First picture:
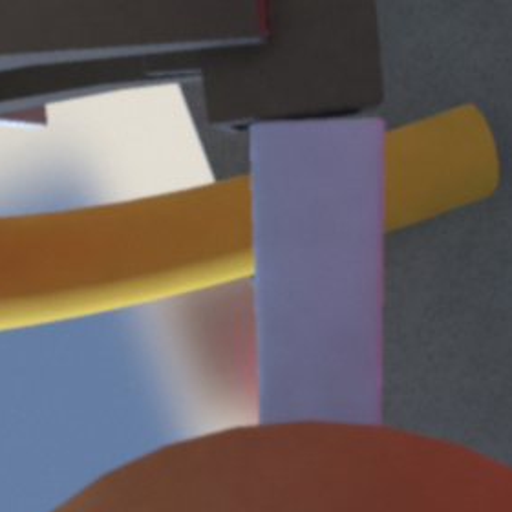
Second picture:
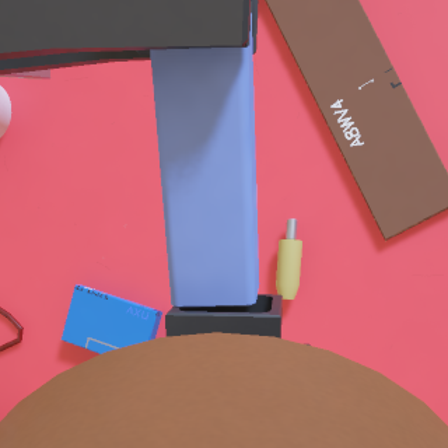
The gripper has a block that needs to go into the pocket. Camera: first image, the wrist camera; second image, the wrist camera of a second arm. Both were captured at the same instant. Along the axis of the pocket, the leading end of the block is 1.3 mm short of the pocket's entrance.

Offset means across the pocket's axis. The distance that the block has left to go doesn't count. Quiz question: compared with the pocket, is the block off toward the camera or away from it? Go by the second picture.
Away from it
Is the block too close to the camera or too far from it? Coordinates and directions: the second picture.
Too far
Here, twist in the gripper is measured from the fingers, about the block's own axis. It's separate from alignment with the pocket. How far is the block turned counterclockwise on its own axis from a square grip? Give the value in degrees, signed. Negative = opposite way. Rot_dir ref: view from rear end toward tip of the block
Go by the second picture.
0.0
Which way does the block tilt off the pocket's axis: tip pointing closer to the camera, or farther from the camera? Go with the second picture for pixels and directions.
farther
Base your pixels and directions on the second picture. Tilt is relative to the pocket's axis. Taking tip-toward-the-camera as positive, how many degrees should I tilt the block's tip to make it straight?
5.8 degrees
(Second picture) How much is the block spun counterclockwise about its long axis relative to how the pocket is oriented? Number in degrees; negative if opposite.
-0.1
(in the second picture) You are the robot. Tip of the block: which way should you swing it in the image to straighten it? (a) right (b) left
b
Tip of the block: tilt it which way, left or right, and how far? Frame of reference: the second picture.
2.8° to the left
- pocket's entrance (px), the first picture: [299, 119]
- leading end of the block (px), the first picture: [317, 125]
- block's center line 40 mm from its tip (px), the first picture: [320, 397]
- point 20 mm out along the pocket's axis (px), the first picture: [314, 257]
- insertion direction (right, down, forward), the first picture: [-0.13, -0.95, -0.30]
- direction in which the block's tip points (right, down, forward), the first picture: [-0.02, -0.96, -0.27]
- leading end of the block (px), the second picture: [216, 294]
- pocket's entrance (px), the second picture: [227, 303]
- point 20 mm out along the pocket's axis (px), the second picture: [227, 209]
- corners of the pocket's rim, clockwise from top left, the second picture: [190, 294], [273, 295], [270, 312], [177, 311]
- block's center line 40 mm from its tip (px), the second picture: [206, 101]
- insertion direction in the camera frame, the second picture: [0.01, 0.96, 0.28]
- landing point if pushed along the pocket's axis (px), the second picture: [216, 300]
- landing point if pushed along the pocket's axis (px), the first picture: [316, 116]
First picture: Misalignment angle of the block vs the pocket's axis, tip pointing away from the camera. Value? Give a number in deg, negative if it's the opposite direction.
2.1
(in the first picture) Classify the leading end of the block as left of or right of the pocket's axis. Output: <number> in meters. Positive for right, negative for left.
0.003
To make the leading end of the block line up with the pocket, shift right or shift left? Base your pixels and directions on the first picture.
left
